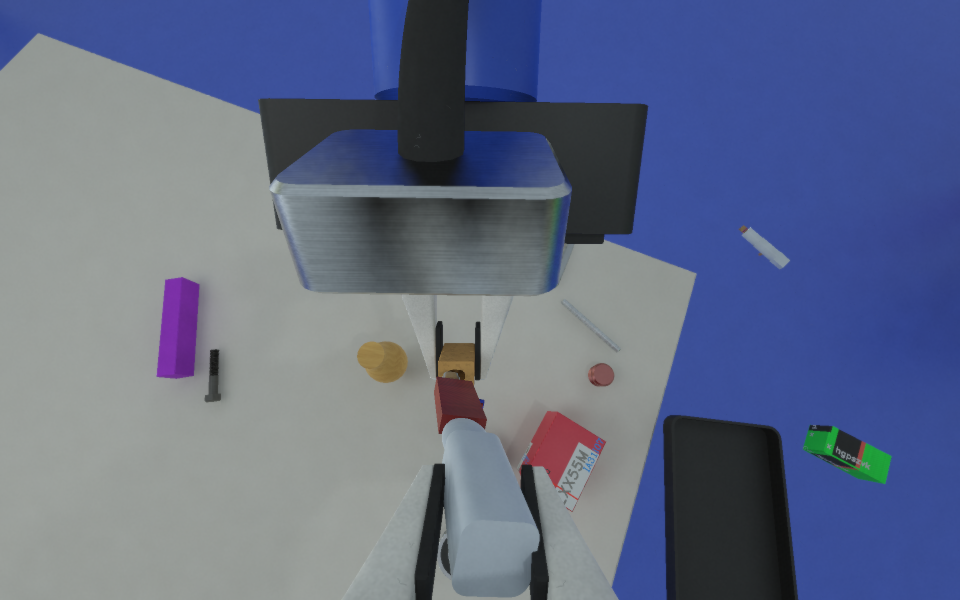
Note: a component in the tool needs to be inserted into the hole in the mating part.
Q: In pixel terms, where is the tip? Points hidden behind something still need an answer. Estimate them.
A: (450, 377)
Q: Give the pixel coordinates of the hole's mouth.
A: (455, 376)
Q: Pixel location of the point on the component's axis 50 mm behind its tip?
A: (465, 435)
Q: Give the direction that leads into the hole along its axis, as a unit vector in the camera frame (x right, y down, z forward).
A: [0.00, -0.19, 0.98]
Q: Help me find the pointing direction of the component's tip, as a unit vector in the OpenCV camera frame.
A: [-0.17, -0.11, 0.98]
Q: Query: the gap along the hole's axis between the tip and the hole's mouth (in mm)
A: 3 mm
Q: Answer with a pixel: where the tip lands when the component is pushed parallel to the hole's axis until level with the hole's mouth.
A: (451, 373)
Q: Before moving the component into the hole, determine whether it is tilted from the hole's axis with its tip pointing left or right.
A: Left
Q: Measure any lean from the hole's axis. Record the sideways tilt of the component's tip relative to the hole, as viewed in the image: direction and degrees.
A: Left, 9°
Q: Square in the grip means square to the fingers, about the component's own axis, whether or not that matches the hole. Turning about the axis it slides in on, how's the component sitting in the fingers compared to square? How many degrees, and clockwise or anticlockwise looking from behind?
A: 11 degrees clockwise
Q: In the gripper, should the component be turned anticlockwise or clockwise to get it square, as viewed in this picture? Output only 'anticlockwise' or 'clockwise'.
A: anticlockwise
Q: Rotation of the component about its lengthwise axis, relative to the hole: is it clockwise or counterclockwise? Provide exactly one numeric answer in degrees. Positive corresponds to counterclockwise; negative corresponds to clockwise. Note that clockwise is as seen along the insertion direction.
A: -11
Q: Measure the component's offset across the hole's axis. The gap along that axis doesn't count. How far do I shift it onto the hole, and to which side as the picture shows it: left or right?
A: 2 mm to the right
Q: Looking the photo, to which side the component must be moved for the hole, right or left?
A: Right
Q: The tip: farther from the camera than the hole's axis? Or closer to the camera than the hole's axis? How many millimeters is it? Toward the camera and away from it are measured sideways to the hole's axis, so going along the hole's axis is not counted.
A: Closer, 1 mm
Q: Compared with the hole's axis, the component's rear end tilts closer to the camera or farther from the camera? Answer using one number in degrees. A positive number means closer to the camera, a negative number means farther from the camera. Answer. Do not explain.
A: 6
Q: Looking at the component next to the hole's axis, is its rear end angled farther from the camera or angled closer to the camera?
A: Closer
